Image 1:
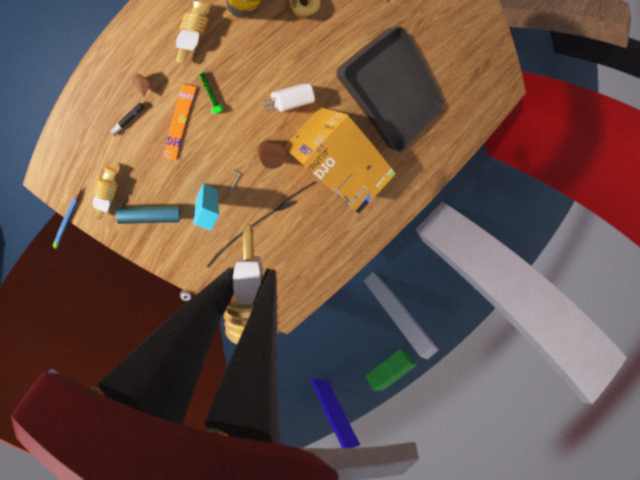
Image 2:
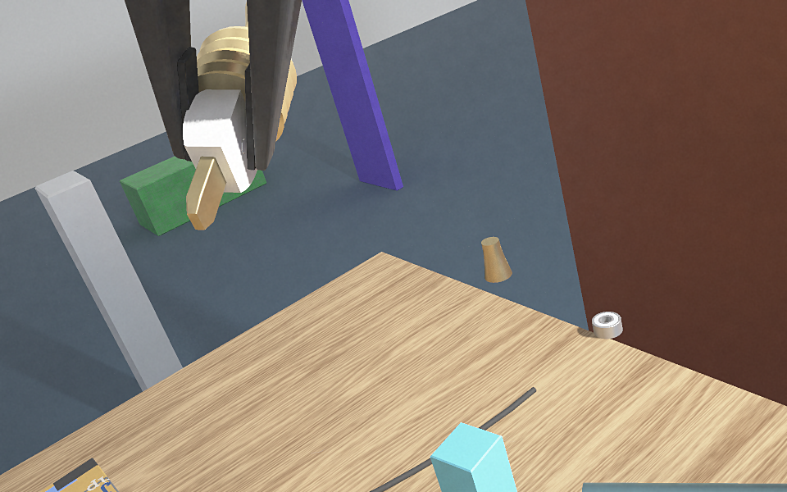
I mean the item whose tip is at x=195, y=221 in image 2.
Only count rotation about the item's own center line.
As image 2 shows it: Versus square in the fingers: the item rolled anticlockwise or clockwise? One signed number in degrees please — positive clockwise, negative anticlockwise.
-9.9

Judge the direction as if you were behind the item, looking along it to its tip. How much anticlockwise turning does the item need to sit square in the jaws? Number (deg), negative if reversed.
9.9

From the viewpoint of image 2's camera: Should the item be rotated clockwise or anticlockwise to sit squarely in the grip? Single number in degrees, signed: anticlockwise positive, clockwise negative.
-9.9

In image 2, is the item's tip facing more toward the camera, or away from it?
toward
